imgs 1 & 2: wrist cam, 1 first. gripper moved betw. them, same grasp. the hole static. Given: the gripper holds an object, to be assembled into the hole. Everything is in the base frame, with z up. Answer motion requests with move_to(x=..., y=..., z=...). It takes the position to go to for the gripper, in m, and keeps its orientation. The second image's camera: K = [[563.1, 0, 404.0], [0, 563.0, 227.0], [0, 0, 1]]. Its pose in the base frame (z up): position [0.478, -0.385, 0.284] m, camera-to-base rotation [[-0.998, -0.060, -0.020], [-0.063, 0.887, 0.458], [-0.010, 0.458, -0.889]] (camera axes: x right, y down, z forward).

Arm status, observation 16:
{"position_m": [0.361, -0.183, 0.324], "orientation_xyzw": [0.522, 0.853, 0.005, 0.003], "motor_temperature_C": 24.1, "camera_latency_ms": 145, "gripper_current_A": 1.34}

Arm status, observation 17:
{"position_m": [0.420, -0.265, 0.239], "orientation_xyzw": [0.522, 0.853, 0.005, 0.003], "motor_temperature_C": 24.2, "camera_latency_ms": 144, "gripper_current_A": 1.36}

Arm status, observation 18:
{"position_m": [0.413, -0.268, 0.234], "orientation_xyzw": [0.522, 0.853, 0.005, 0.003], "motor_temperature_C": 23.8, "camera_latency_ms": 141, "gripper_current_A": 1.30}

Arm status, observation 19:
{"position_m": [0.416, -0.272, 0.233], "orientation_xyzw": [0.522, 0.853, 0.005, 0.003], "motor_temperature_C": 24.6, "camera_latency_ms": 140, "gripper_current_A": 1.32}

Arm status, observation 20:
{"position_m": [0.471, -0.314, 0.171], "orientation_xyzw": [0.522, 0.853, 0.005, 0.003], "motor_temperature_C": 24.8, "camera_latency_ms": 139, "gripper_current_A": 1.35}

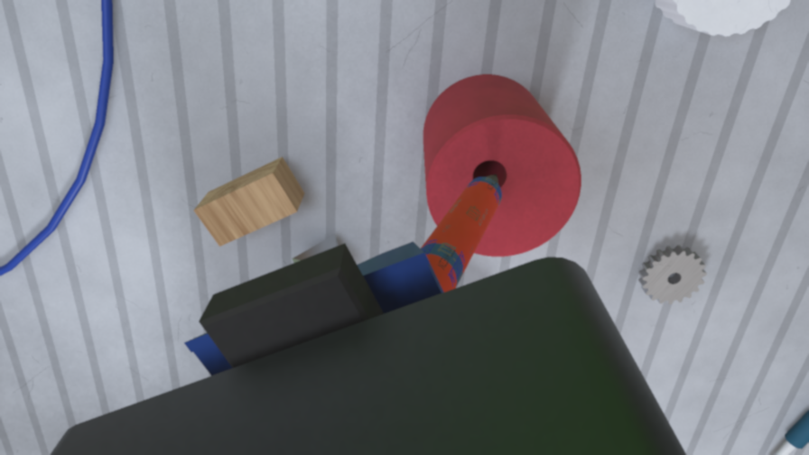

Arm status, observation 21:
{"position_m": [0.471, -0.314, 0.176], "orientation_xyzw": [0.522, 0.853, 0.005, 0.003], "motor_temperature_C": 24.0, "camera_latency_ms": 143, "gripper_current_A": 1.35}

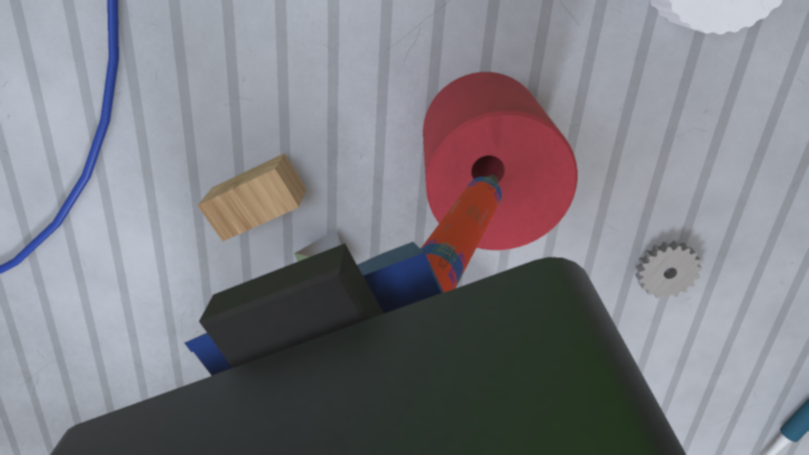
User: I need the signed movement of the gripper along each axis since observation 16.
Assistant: [0.110, -0.131, -0.148]
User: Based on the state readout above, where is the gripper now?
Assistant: [0.471, -0.314, 0.176]
